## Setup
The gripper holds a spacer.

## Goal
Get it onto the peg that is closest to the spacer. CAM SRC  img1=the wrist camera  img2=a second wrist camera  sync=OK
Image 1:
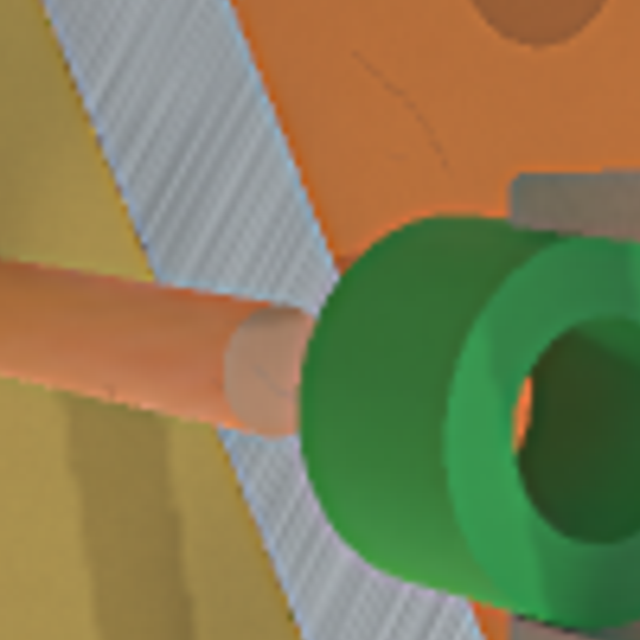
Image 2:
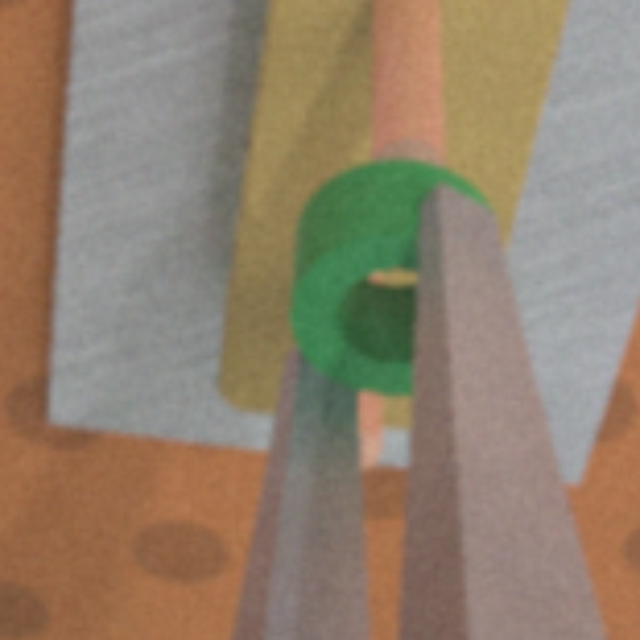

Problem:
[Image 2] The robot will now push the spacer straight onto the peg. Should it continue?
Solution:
Yes. It's lined up and straight, so slide it straight on.
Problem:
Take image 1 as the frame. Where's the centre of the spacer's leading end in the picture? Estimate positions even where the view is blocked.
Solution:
[445, 398]
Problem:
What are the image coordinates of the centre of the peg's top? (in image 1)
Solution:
[278, 370]
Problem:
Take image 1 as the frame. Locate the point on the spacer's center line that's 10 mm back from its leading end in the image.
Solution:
[588, 427]
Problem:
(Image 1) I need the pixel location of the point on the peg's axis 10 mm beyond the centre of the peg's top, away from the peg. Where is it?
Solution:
[399, 394]
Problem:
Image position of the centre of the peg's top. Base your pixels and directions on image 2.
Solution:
[408, 168]
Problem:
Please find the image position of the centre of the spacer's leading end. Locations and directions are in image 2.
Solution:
[397, 239]
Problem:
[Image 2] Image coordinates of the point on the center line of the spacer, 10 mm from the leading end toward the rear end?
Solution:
[397, 310]
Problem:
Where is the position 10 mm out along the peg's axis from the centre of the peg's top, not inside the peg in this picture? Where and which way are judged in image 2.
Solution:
[409, 233]
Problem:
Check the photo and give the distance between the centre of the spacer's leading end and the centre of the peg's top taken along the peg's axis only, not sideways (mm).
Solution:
11.9
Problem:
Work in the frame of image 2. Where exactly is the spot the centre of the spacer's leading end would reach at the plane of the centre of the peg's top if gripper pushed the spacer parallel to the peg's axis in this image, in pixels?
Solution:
[397, 162]
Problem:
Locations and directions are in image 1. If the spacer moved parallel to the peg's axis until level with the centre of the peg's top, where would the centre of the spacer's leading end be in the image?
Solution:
[299, 370]
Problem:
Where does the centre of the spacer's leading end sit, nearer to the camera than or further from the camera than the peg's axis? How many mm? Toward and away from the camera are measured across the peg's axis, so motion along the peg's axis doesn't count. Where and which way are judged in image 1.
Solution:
1.3 mm further
